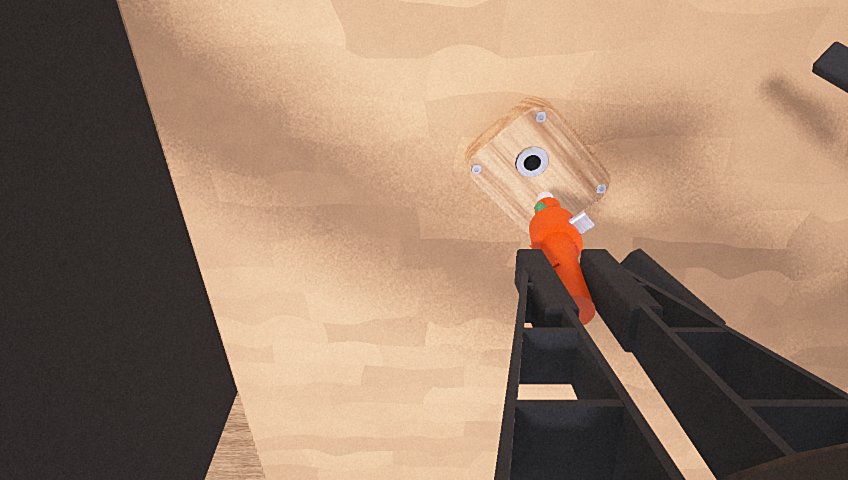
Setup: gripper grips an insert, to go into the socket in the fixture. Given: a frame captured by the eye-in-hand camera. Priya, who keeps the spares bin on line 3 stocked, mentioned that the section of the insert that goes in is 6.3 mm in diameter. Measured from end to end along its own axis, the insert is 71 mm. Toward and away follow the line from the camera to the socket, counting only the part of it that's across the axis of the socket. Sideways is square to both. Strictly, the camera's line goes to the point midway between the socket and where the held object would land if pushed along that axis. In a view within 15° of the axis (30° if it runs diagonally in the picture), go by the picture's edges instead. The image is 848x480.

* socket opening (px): [532, 162]
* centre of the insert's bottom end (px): [544, 198]
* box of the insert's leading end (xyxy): [536, 191, 553, 205]
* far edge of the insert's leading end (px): [547, 205]
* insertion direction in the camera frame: [0.00, -0.57, 0.82]
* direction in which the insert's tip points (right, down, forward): [0.10, -0.50, 0.86]
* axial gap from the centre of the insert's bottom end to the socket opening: 25 mm
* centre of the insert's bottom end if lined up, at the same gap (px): [543, 191]
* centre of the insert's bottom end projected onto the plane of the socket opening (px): [533, 169]
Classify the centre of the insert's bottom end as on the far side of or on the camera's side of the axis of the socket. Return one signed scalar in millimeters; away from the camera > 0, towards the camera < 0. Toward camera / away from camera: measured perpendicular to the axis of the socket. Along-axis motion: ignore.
3
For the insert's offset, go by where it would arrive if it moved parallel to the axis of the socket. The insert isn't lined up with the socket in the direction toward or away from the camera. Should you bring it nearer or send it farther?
Nearer
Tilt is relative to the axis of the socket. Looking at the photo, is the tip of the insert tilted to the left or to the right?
To the right.
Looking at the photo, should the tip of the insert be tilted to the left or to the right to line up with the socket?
To the left.
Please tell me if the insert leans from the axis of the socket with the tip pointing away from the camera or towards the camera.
away
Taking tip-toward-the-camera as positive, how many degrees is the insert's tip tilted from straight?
-6 degrees
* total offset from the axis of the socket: 3 mm
